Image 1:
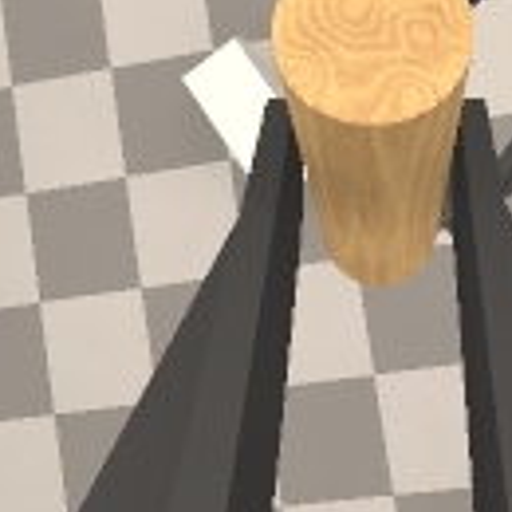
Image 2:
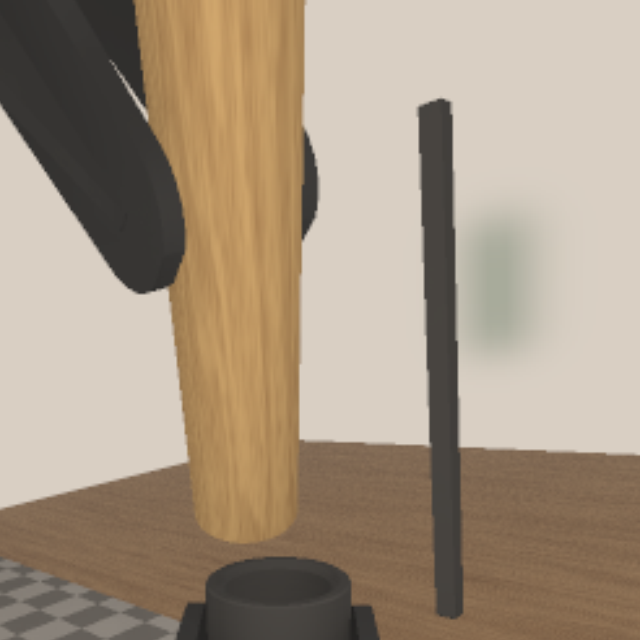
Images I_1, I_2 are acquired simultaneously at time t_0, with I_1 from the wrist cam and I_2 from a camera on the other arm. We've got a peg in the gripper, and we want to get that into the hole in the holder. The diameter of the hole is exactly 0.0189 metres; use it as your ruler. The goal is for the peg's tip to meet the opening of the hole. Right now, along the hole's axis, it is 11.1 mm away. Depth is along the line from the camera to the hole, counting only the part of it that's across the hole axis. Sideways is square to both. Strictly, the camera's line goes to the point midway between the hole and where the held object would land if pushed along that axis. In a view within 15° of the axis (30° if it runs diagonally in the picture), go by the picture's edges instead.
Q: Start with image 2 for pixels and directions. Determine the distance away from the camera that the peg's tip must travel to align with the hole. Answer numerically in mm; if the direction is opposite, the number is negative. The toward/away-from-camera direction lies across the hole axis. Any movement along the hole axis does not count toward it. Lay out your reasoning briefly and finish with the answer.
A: Image 2: tip at (246, 508), hole at (278, 578)
Image 1: tip at (380, 228), hole at (393, 171)
Let g be the gap along the axis, d the offset away from image 2's camera, and s the offset to the right in image 2
s ≈ -5.5 mm
In image 2 it looks 12.6 mm out along the axis: 0.94 g + 0.35 d + 0.01 s = 12.6
In image 1 it looks 8.5 mm across the axis (down is positive): 0.66 d - 0.75 s = 8.5
Solving: g = 11.0 mm, d = 6.6 mm
So: -6.6

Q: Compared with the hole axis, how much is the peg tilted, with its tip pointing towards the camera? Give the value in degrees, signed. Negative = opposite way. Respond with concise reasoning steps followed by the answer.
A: If it were straight, the peg would be seen about 76° from end-on
It's seen about 51° from end-on
Its back end leans 76 - 51 = 25° towards the camera, so its tip points away from the camera
So: -25

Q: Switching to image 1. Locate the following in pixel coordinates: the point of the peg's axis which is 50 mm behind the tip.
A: (376, 132)

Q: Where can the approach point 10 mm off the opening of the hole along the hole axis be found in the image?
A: (378, 175)

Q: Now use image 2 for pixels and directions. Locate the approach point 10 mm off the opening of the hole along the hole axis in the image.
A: (277, 523)

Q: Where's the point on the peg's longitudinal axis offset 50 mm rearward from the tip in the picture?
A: (231, 210)

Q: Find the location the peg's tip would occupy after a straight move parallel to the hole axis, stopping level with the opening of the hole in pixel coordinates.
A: (247, 567)

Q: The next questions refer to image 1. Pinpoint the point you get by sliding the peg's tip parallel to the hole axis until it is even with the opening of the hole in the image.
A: (397, 221)
